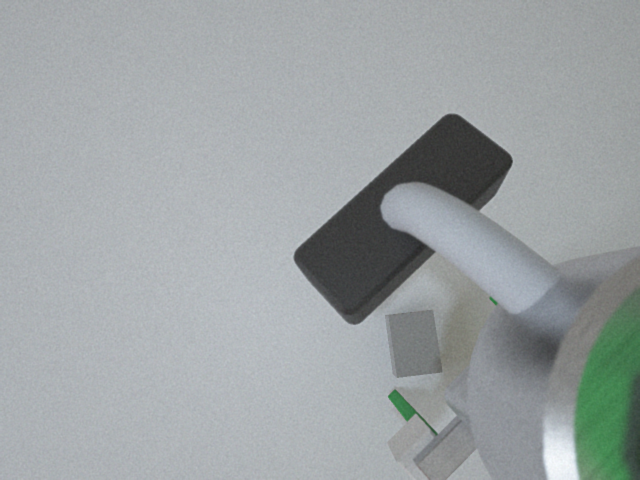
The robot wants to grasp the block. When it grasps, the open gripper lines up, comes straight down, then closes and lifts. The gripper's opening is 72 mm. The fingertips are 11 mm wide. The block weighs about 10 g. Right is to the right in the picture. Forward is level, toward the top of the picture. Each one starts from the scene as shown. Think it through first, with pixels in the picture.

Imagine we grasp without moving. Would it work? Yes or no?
Open fingertips: (401, 395) and (494, 305)
Their height above the table: 10 mm
Way in: clear.
The fingers overlap it by 4 mm from their tips.
They meet a corner or a slope.
That's too steep for friction to hold.
Answer: No

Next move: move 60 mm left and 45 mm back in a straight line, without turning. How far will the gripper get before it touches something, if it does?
Path of the gripper's tip: (448, 349) to (340, 436)
Height above the table: 10 mm to 10 mm
After 39 mm, a finger hits the block at (437, 341).
Answer: About 39 mm

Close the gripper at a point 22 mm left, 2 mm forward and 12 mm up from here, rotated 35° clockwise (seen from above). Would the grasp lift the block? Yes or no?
Open fingertips: (345, 356) and (480, 338)
Their height above the table: 22 mm
Way in: clear.
Between the pads: nothing. They close 8 mm short of it.
Answer: No

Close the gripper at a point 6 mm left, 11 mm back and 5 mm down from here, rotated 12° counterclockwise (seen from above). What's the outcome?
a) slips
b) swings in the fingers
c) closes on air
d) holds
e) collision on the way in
Open fingertips: (399, 423) and (471, 315)
Their height above the table: 5 mm
Way in: clear.
The fingers overlap it by 9 mm from their tips.
They meet a corner or a slope.
That's too steep for friction to hold.
Answer: a

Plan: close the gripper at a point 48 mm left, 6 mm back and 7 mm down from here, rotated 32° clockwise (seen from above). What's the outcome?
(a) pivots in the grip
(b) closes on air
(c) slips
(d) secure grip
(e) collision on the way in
Open fingertips: (296, 371) and (422, 347)
Their height above the table: 3 mm
Way in: a finger hits the block at (437, 354).
Answer: e

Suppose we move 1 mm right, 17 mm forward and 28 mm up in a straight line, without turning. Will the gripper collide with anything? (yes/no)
Path of the gripper's tip: (448, 349) to (465, 319)
Height above the table: 10 mm to 37 mm
Nothing is in the way.
Answer: no
